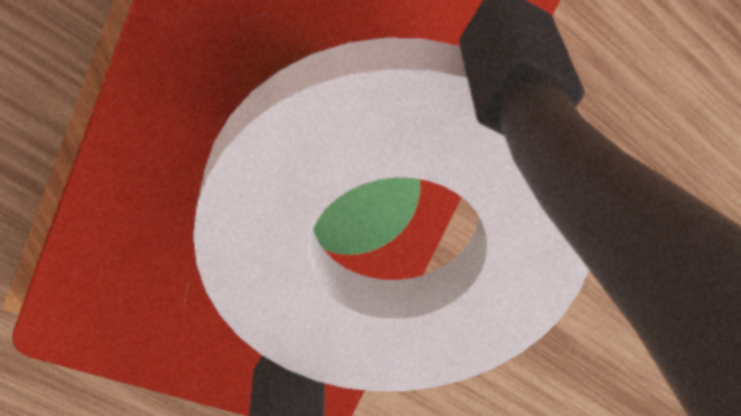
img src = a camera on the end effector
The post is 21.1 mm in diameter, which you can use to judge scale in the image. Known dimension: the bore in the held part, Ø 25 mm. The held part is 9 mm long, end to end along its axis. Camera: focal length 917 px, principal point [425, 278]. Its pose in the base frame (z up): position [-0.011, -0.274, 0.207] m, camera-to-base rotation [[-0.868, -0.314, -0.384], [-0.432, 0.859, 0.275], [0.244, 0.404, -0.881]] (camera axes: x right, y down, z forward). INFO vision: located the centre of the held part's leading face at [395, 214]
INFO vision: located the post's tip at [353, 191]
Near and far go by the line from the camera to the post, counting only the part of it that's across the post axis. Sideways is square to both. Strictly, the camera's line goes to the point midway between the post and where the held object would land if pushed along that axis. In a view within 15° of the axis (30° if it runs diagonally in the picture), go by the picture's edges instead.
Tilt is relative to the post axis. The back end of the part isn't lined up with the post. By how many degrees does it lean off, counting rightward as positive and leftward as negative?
-15°
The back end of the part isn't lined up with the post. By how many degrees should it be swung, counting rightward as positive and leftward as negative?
+15°
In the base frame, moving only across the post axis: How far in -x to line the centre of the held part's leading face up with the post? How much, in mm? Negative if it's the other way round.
-5
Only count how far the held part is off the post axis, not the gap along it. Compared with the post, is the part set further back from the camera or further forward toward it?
Further back
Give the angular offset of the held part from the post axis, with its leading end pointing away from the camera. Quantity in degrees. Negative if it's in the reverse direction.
-9
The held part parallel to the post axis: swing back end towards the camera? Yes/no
yes
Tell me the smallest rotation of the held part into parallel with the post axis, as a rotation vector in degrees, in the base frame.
[18, -2, 0]
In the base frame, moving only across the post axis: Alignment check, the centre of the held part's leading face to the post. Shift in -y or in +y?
+y
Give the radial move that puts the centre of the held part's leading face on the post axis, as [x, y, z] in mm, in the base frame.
[4.7, 1.1, 0.0]
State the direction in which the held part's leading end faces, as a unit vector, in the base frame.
[-0.03, -0.30, -0.95]
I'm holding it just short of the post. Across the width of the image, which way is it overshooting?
To the right.
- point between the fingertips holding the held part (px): [383, 217]
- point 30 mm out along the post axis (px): [395, 268]
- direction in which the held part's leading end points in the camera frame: [-0.07, -0.63, 0.77]
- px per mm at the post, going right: 6.5
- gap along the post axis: 9 mm
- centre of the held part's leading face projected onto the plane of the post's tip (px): [383, 195]
